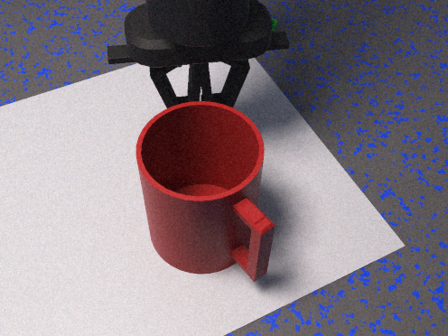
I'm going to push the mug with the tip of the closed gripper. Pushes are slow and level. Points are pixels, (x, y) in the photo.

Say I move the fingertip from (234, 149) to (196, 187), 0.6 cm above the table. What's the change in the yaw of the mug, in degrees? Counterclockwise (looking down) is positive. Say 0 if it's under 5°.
20
